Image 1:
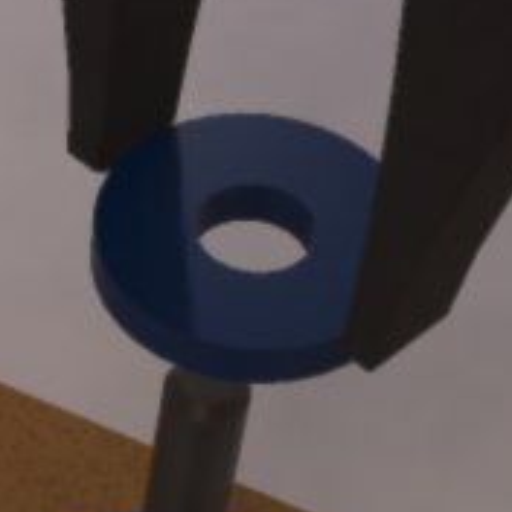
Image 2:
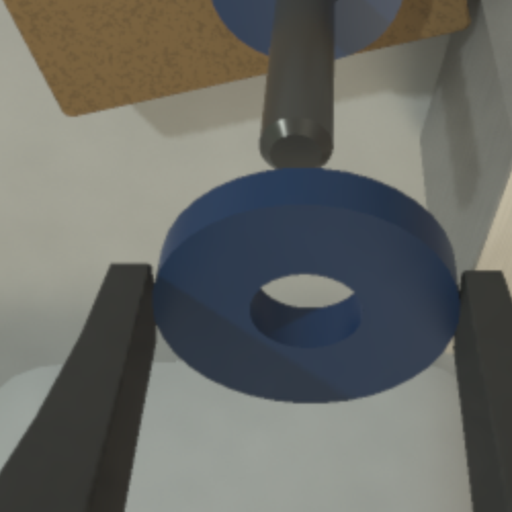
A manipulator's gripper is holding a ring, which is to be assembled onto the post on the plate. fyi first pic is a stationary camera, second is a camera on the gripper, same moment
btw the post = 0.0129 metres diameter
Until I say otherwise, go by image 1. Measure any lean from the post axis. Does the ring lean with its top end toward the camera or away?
toward
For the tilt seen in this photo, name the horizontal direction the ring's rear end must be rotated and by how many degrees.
Right, 2°
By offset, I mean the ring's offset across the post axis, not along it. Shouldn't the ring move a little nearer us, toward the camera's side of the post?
No
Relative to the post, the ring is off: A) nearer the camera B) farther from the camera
A
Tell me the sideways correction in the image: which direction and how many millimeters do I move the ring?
Left, 3 mm
